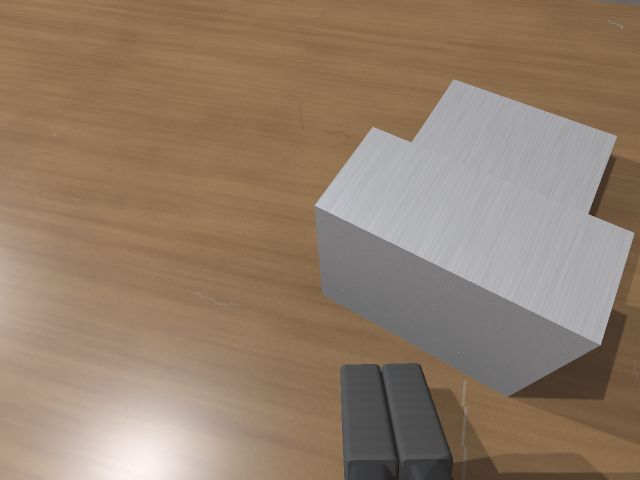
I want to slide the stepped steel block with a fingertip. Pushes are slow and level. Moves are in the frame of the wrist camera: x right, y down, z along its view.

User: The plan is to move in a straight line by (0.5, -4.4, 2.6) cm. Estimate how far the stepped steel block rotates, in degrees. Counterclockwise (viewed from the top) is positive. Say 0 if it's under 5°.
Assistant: -26

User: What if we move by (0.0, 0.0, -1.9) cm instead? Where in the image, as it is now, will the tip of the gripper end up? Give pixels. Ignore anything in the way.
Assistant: (394, 427)

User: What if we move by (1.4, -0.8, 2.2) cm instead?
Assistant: (419, 335)
